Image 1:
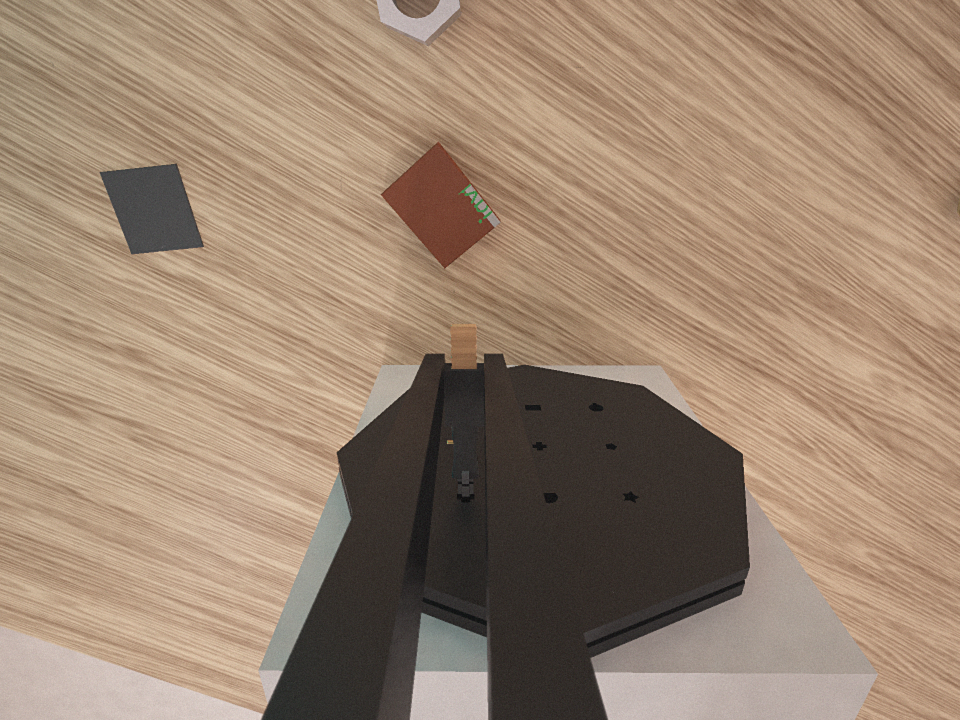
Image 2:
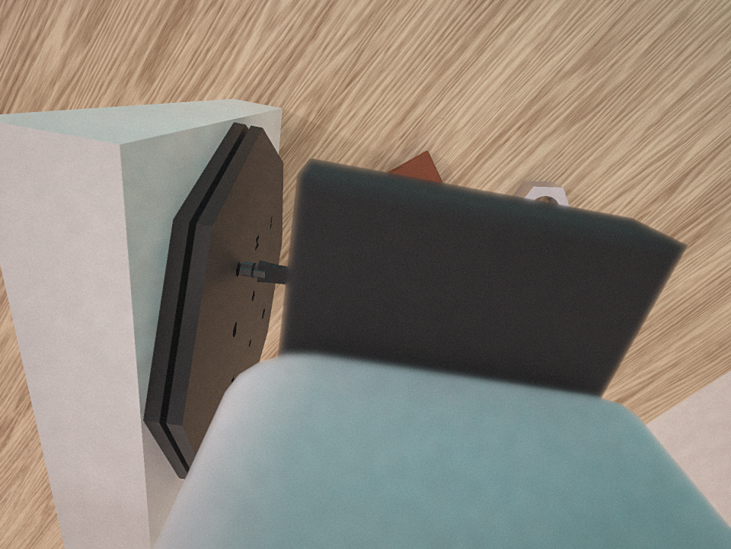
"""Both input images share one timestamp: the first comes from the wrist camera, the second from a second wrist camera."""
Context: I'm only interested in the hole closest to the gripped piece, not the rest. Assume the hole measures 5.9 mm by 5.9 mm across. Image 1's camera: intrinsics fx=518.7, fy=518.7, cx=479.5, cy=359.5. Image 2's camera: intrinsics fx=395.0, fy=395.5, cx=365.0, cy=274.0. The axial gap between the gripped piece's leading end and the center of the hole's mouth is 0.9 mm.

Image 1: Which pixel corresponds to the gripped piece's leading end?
(465, 491)

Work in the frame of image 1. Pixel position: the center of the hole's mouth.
(465, 496)

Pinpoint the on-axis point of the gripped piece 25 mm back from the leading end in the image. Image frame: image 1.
(464, 428)

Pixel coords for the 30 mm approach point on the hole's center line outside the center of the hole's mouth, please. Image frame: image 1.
(464, 419)

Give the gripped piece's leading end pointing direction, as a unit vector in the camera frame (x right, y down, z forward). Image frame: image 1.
[0.00, 0.90, 0.43]

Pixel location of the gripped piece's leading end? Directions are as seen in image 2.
(241, 268)

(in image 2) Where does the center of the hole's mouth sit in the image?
(238, 269)

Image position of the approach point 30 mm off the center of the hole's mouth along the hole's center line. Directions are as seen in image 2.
(315, 282)

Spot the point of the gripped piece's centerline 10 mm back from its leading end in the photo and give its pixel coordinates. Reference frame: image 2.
(267, 272)

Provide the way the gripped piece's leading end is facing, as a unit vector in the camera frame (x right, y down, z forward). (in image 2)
[-0.98, -0.16, -0.08]

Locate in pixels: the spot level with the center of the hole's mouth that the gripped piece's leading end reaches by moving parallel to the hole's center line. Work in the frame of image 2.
(239, 267)

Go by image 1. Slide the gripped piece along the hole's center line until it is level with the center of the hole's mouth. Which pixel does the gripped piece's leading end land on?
(465, 493)

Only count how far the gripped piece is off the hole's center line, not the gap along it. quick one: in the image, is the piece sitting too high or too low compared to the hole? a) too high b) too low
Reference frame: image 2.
a

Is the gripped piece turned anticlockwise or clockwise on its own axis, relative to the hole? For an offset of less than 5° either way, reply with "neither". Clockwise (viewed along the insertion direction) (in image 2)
neither

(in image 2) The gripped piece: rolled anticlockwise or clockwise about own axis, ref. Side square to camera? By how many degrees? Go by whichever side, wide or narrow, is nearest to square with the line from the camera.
Can't tell exactly from this view: probably between 2° clockwise and 33° anticlockwise. I'd look again from closer, or from another side.

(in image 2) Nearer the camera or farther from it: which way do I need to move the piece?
Nearer the camera.

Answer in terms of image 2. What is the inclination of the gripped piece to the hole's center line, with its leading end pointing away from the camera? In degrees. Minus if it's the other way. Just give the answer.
0

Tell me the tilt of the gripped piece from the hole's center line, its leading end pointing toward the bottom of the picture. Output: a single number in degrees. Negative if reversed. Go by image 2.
0

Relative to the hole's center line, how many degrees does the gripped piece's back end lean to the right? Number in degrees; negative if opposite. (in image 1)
0
